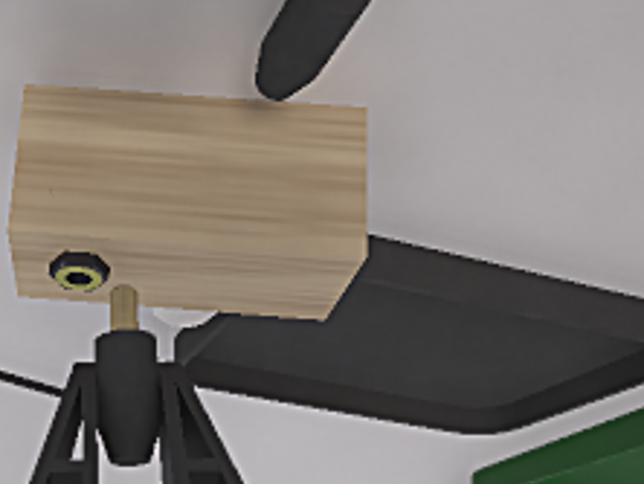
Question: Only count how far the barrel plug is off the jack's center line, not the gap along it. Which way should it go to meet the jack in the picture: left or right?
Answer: Left

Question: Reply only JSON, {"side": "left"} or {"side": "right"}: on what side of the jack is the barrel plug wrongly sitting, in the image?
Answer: {"side": "right"}

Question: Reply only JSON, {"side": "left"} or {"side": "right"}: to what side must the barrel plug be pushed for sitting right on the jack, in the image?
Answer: {"side": "left"}

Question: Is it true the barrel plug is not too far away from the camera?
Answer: Yes

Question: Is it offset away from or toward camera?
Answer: Toward

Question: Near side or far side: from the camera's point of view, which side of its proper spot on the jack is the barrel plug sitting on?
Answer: Near side

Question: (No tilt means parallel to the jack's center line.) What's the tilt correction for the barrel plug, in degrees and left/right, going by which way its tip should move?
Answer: 6° right
